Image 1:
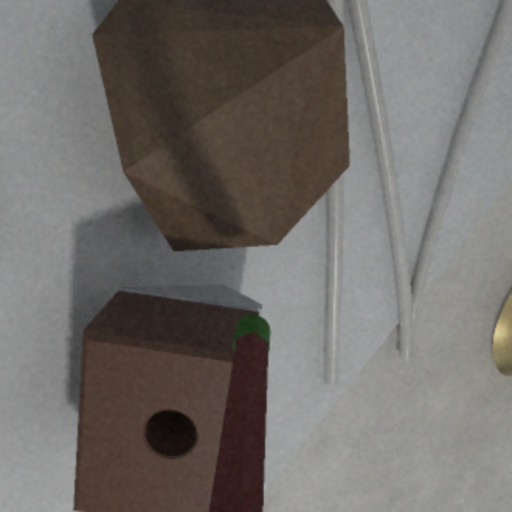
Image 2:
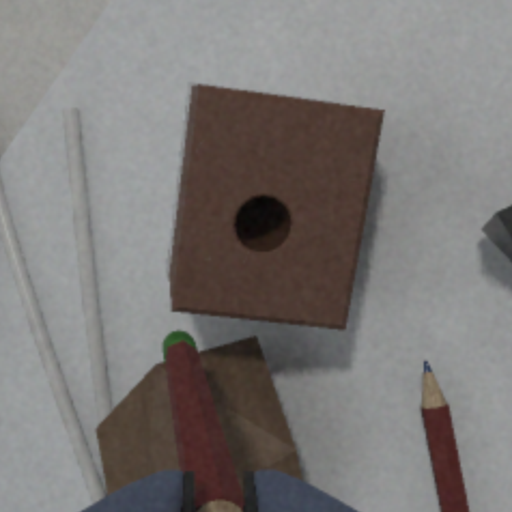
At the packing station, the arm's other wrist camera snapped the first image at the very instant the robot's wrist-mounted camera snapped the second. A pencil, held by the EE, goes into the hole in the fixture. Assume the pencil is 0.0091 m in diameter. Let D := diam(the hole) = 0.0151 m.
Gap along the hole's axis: 1 mm
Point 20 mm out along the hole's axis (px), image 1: [159, 471]
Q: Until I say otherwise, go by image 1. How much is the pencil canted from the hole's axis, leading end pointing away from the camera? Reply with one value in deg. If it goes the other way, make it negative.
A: -4
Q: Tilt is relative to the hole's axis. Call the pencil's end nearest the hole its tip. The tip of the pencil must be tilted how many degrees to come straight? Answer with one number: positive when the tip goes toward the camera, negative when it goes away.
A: -4°
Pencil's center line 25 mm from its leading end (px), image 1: [248, 371]
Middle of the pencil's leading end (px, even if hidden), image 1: [253, 329]
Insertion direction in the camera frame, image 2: [-0.07, -0.25, 0.96]
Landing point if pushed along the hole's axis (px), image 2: [178, 344]
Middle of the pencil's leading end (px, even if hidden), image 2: [178, 345]
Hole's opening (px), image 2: [263, 224]
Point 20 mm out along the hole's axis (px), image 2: [273, 237]
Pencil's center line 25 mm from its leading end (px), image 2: [184, 369]
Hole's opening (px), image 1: [170, 434]
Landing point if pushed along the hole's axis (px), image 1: [253, 328]
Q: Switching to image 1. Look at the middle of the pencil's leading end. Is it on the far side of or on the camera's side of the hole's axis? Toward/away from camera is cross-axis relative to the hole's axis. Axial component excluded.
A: Camera's side
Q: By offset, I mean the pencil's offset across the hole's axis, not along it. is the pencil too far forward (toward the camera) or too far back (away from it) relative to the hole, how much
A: too far forward, 36 mm
